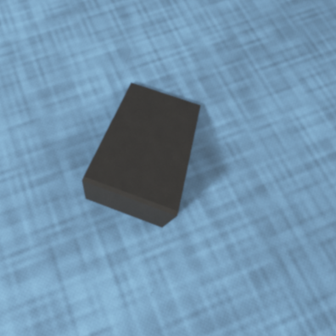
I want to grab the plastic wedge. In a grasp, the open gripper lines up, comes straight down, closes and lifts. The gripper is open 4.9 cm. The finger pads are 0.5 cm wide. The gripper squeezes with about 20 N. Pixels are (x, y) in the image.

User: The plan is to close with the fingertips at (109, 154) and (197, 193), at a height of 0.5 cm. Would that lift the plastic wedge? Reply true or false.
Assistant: false
